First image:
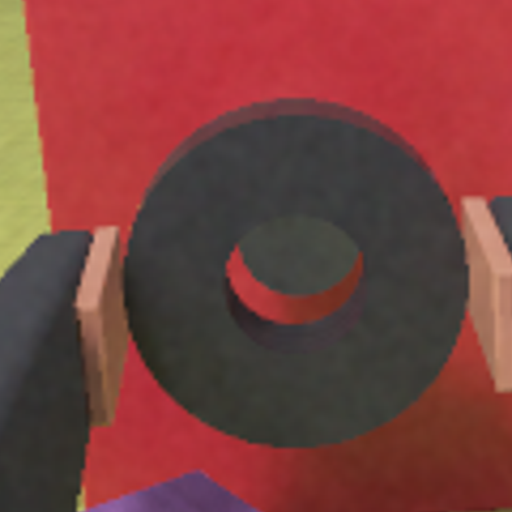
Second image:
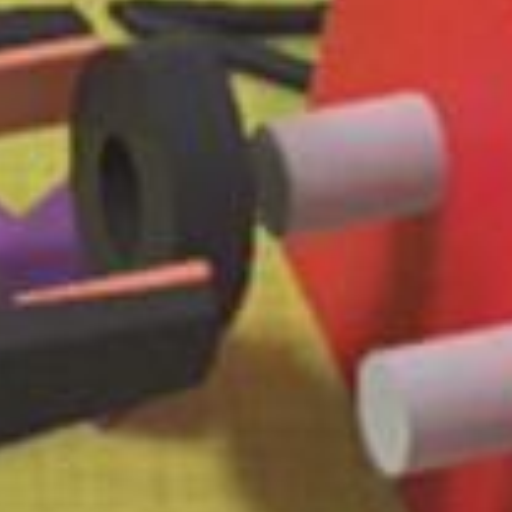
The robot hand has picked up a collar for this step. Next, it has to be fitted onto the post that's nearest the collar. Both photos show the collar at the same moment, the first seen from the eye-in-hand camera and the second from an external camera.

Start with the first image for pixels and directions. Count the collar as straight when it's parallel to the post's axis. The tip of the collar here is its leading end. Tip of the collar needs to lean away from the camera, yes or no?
No
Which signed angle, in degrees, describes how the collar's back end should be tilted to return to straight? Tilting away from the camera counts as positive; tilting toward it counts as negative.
+4°
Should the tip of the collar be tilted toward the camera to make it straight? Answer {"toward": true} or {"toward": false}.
{"toward": true}
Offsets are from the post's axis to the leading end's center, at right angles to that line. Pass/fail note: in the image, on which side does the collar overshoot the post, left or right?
Left
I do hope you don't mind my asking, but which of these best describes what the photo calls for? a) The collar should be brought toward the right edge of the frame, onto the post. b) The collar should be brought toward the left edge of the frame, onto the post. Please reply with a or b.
a
